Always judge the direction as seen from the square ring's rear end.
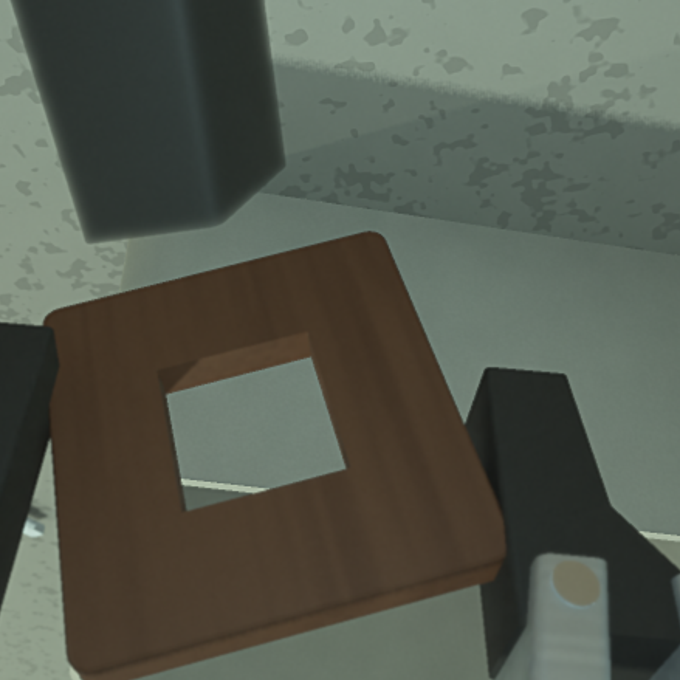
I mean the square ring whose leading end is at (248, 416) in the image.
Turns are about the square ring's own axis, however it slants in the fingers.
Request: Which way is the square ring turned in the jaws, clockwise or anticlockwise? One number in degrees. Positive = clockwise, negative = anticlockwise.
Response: 17
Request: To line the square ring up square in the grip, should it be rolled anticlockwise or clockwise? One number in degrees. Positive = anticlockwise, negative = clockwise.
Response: 17
